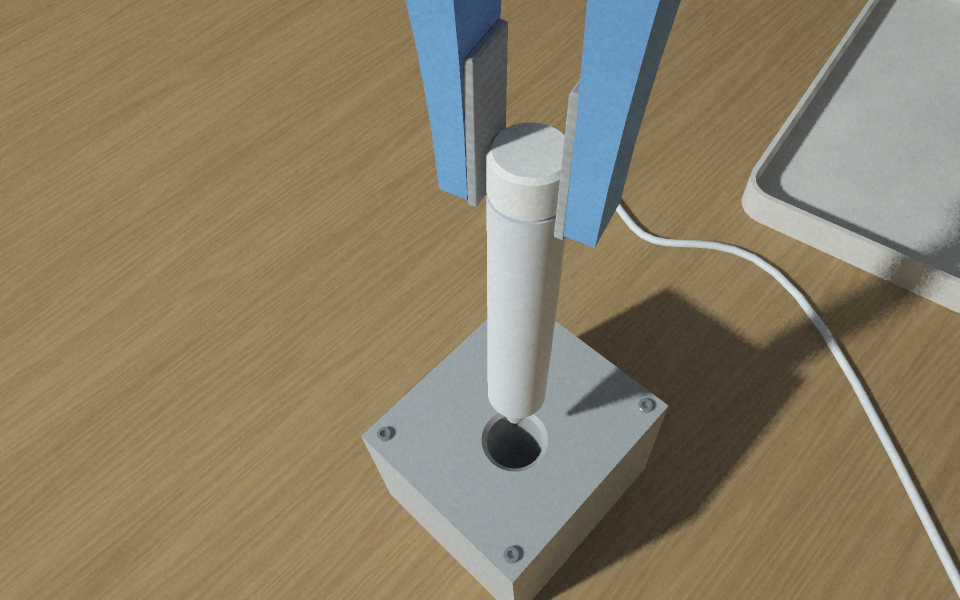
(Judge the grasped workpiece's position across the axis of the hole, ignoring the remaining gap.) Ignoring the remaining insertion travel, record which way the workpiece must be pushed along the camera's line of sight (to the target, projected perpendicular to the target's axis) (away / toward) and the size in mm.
Away, 1 mm

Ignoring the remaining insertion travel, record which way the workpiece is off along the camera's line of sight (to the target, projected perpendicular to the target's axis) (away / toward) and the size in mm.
Toward, 1 mm

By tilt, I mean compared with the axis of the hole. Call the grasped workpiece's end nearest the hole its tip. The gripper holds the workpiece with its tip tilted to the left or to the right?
The tip is tilted to the left.

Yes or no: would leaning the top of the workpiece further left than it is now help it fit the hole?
yes

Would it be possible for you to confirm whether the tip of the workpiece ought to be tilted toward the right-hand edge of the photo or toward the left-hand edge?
It ought to be tilted toward the right-hand edge.

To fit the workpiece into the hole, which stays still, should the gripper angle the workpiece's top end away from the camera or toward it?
Angle the top end 3 degrees toward the camera.

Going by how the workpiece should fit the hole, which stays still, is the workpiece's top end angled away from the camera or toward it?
The top end is angled 3 degrees away from the camera.
